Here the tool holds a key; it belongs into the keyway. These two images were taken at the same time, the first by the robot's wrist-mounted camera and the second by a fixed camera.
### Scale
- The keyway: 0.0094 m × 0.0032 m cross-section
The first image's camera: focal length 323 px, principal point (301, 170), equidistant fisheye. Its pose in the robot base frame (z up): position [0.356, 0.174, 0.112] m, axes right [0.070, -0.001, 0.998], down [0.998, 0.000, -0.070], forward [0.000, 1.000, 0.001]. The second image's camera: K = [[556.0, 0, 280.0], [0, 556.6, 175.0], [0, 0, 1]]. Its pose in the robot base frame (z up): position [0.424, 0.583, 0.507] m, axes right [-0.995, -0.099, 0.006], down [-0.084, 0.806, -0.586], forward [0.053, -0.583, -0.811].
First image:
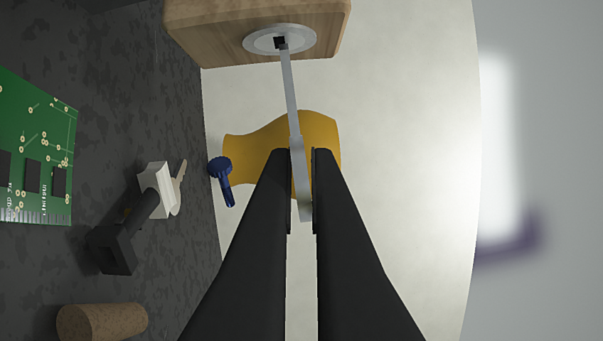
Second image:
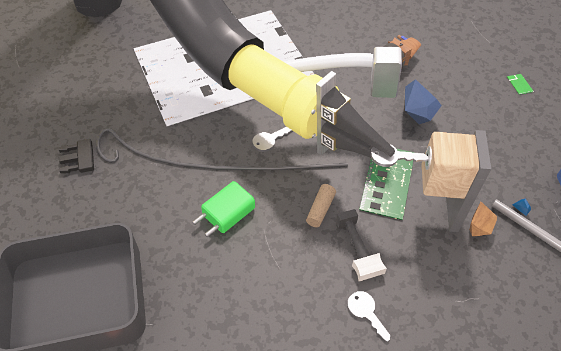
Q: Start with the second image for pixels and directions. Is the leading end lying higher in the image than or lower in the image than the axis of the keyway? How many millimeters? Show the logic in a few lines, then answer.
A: Leading end at (427, 158), keyway at (427, 158)
Gap along the axis ≈ 0.3 mm
Pushed straight in, it lands at (428, 158)
Its miss has a component of 0.8 px toward the bottom of the picture
Scale that way ≈ 1.11 px/mm
Offset = 0.8 / 1.11 = 0.7 mm
So: Lower, 0.7 mm

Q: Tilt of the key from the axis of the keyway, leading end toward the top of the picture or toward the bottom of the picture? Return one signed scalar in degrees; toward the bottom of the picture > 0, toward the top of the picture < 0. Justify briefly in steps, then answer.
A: Leading end at (427, 158)
50 mm back along its center line: (372, 153)
If it were straight, that would be at (372, 154)
The difference has a component of 0.7 px toward the top of the picture
At about 1.11 px/mm, that's 0.7 / 1.11 = 0.6 mm
Its rear end leans asin(0.6 / 50) = 1° that way, so its leading end points toward the bottom of the picture
So: 1

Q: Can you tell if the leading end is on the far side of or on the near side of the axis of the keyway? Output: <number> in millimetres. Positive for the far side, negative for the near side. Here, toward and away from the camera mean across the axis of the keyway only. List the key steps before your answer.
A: The second image: leading end at (427, 158), keyway at (427, 158)
The first image: leading end at (283, 45), keyway at (279, 42)
Let g be the gap along the axis, d the offset away from the second image's camera, and s the offset downward in the second image
s ≈ 0.7 mm
In the second image it looks -0.1 mm out along the axis: 0.98 g + 0.2 d = -0.1
In the first image it looks 1.1 mm across the axis (right is positive): -0.81 d - 0.59 s = 1.1
Solving: g = 0.3 mm, d = -1.9 mm
So: -1.9

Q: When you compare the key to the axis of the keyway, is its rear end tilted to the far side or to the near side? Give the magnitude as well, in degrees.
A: Near side, 4°
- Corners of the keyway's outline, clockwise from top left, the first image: (272, 36), (284, 35), (285, 48), (275, 48)
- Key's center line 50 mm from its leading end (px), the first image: (306, 215)
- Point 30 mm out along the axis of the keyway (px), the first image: (286, 144)
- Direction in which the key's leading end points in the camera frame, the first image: [-0.13, -0.99, -0.03]
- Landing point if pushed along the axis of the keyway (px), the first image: (283, 44)

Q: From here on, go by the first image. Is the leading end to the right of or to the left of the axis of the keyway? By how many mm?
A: Right, 1.1 mm

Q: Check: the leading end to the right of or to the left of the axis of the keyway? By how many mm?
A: Right, 1.1 mm
